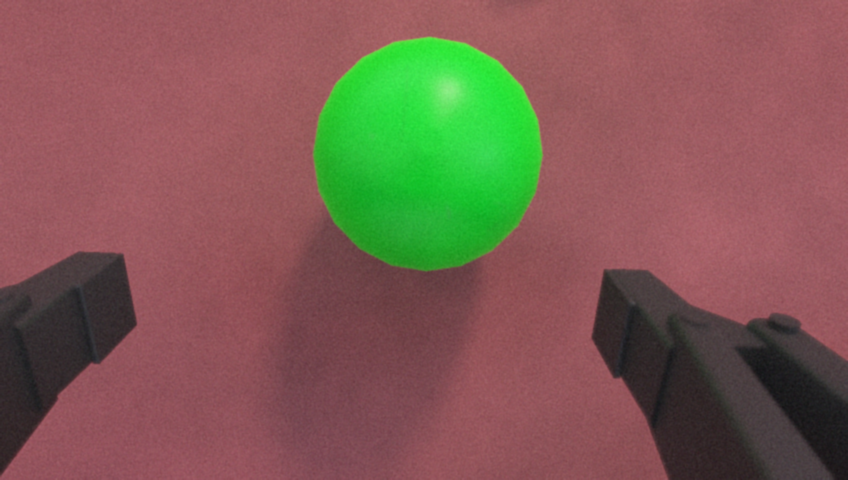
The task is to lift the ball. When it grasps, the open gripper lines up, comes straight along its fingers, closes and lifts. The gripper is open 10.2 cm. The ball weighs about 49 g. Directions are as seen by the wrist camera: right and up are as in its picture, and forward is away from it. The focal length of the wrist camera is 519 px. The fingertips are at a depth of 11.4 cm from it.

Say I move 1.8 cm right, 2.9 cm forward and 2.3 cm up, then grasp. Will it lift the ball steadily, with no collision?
Yes.

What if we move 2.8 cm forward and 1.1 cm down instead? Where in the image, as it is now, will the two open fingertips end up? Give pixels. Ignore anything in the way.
(189, 320) and (563, 331)

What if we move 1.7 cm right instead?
(210, 289) and (674, 304)

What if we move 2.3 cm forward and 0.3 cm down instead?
(182, 291) and (569, 303)

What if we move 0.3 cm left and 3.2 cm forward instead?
(184, 278) and (547, 290)

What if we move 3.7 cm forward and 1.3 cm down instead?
(203, 323) and (554, 334)

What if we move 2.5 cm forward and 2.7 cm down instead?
(184, 383) and (566, 394)

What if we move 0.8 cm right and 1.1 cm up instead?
(167, 240) and (632, 255)
